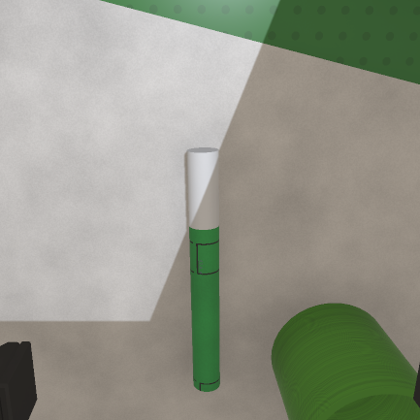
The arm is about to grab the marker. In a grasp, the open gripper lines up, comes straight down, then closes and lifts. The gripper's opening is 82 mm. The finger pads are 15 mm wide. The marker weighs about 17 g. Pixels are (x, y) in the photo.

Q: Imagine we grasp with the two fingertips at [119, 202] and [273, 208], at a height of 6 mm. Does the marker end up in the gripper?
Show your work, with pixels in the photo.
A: Way in: clear.
The fingers overlap it by 10 mm from their tips.
Width at the pads: 17 mm
Once gripped, the pads press on it head-on.
Weight: about 17 g
Center of mass: [204, 275], 40 mm horizontally from the middle of where it's gripped
The pads can hold that.
Answer: Yes.
